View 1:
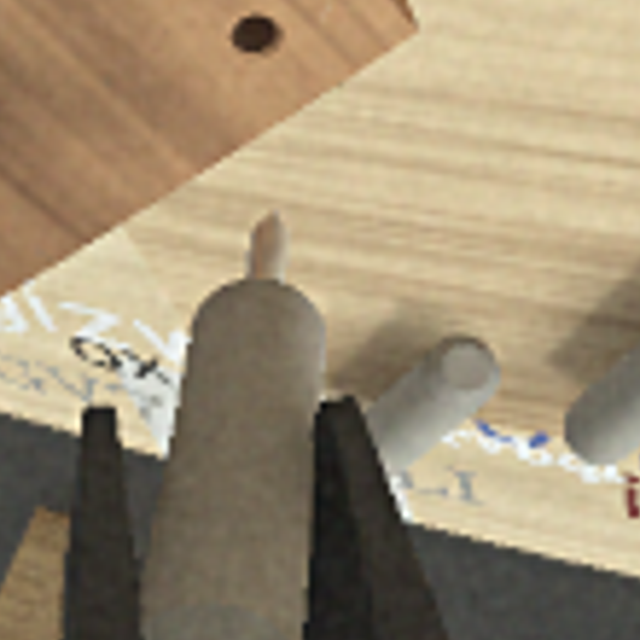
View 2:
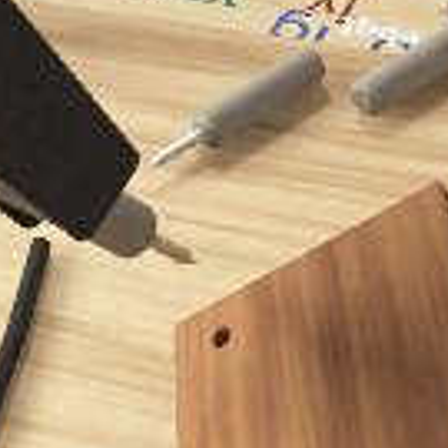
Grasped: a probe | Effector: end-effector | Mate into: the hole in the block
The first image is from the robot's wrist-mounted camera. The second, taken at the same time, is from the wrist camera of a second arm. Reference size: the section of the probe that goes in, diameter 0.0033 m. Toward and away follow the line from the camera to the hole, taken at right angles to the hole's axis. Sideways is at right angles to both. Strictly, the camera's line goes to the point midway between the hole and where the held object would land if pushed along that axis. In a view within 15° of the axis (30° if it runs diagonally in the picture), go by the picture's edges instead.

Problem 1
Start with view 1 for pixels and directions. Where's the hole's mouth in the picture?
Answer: [255, 37]
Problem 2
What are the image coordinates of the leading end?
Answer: [273, 210]
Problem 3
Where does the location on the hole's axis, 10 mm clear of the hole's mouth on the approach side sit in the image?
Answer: [274, 109]
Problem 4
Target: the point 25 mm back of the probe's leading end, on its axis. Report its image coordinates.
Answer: [254, 362]
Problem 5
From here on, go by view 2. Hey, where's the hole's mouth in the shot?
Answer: [221, 337]
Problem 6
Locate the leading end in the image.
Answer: [196, 263]
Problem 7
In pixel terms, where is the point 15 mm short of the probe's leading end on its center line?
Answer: [152, 240]
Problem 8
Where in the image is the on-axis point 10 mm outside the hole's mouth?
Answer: [190, 309]
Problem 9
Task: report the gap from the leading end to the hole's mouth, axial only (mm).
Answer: 14.3
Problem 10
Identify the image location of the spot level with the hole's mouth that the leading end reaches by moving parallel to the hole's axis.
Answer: [240, 303]
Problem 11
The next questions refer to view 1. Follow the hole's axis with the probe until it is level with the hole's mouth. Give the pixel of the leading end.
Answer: [247, 104]
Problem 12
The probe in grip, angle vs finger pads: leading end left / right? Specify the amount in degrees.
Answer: 14° right
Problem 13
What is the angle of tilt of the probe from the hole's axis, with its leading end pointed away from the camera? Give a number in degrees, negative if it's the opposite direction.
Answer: 19
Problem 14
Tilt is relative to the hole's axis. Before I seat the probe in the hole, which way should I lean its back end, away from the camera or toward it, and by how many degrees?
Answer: Away from the camera, by 19 degrees.
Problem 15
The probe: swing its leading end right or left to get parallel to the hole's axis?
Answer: left
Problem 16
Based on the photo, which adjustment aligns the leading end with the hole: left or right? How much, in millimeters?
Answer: 2.2 mm right
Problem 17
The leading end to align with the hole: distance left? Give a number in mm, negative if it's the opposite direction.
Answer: -2.2
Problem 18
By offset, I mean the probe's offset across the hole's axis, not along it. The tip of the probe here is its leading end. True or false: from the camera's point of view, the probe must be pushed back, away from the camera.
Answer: False
